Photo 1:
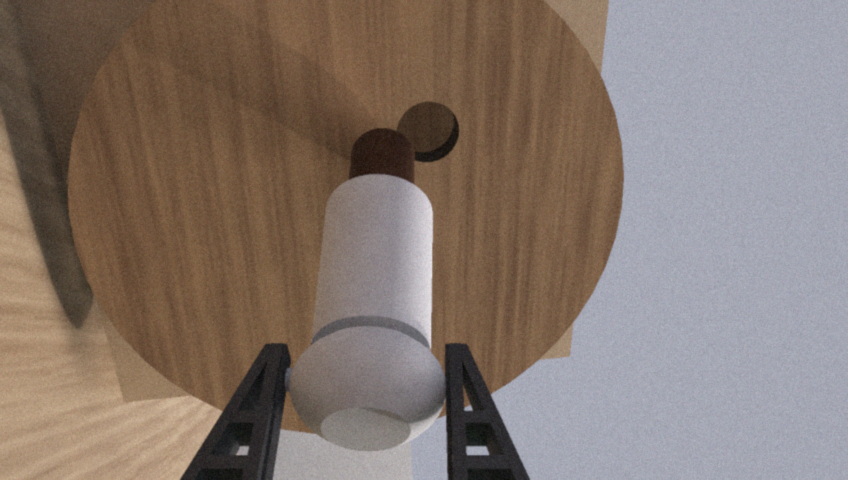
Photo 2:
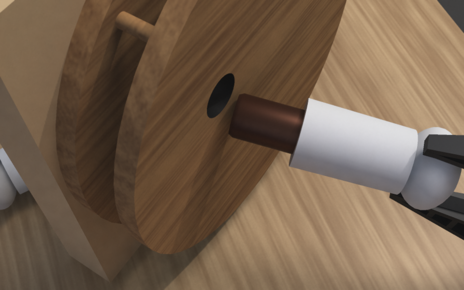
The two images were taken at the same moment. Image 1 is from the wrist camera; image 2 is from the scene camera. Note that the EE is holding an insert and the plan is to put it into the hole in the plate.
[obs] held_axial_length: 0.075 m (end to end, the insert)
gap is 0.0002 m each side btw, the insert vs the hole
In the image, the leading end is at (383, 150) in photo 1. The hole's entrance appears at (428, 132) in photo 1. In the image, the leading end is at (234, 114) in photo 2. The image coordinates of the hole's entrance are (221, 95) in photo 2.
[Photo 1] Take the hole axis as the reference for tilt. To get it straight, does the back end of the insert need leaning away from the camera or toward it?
Toward the camera
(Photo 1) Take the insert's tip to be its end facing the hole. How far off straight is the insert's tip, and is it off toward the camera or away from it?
16°, toward the camera
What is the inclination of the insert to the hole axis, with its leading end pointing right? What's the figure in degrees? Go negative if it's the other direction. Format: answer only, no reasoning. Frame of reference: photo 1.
14
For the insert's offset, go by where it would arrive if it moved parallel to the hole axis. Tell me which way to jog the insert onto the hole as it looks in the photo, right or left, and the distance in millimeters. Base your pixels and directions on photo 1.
Right, 12 millimeters
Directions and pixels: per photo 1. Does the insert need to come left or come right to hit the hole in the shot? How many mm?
Right, 12 mm
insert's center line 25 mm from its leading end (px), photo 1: (378, 222)
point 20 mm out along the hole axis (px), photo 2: (274, 123)
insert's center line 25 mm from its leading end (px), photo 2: (306, 134)
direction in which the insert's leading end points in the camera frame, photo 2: [-0.96, -0.27, 0.04]
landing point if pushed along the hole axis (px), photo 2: (227, 110)
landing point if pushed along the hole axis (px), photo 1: (382, 146)
